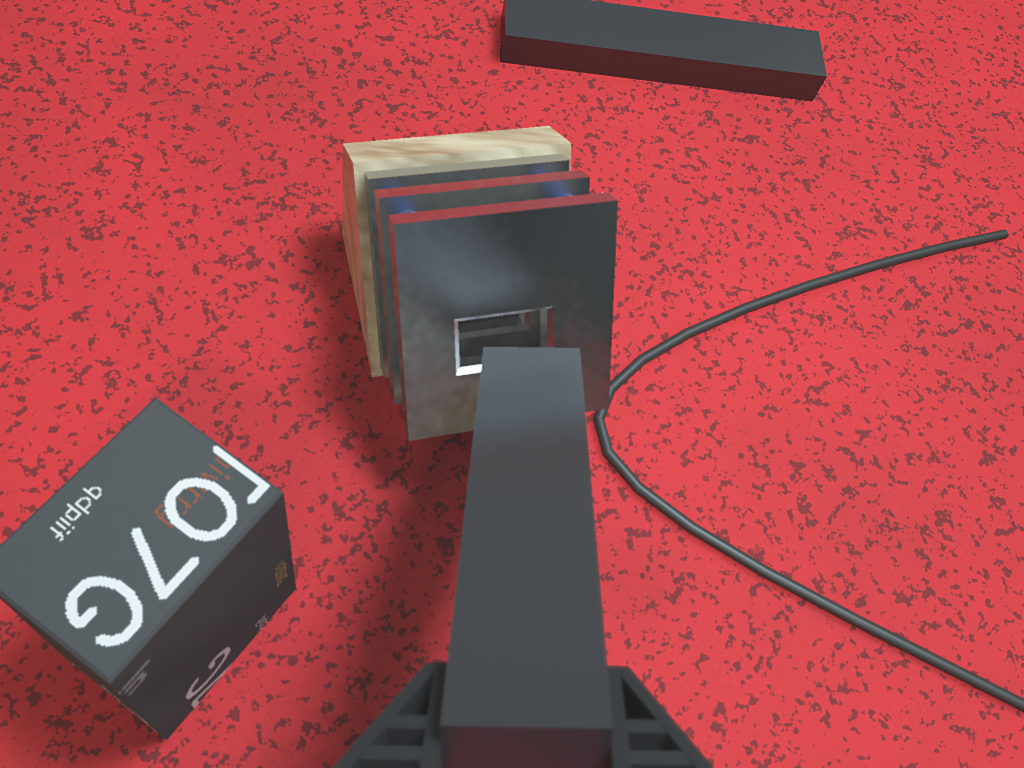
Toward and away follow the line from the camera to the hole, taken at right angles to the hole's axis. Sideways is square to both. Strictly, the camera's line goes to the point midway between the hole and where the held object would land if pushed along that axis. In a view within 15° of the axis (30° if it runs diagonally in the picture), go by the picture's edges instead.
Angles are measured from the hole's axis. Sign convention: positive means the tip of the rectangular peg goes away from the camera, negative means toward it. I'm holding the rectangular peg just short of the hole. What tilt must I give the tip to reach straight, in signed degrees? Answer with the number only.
-10
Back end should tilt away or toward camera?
away
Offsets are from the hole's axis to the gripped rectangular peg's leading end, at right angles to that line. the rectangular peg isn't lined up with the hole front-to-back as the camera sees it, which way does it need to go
forward, toward the camera
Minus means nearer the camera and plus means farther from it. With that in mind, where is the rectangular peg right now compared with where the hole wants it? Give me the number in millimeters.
+2 mm
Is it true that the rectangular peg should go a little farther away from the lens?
No
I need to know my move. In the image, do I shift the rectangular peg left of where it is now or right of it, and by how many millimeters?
Left of it, 1 mm
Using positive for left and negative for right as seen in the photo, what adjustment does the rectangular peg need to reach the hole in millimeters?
+1 mm
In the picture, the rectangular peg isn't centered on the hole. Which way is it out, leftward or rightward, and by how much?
Rightward, 1 mm
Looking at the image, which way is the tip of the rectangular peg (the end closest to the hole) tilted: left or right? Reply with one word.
right
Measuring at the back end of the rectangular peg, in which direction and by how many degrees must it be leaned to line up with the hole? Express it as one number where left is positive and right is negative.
-15°
